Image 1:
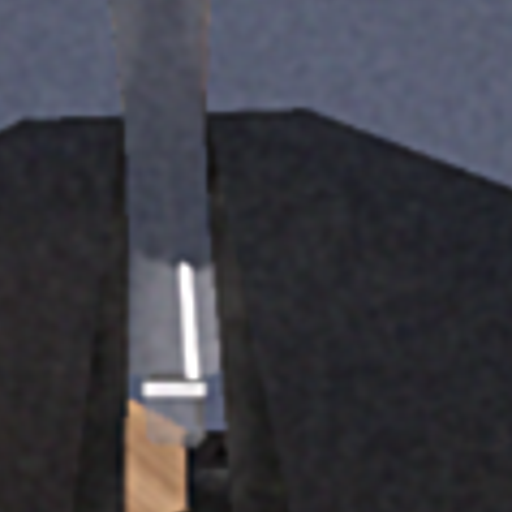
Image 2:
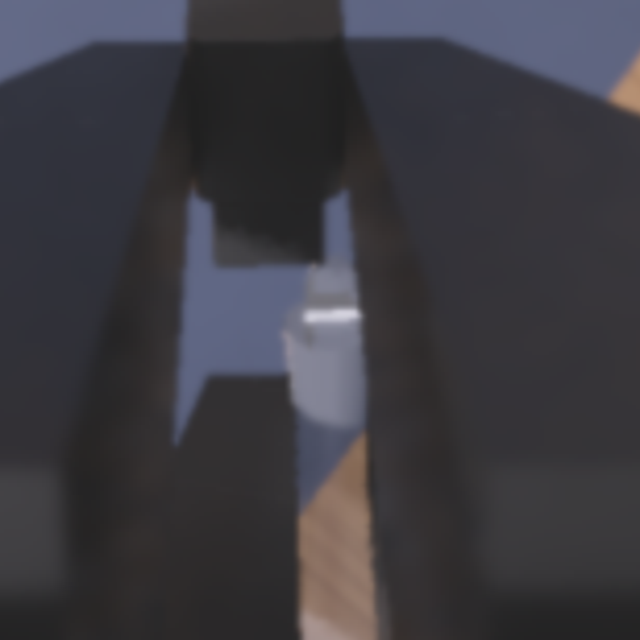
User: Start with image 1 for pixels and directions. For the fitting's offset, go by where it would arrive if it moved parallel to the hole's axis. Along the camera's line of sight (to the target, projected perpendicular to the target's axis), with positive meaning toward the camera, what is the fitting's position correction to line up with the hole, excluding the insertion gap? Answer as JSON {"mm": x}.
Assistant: {"mm": -1.2}
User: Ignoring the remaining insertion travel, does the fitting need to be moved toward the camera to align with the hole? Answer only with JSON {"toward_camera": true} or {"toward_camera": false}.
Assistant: {"toward_camera": false}
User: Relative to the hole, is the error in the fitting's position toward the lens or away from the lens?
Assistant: Toward the lens
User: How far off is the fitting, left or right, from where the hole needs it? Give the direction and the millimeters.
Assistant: 5.4 mm left
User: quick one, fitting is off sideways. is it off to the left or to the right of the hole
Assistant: to the left
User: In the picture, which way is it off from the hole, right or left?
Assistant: left
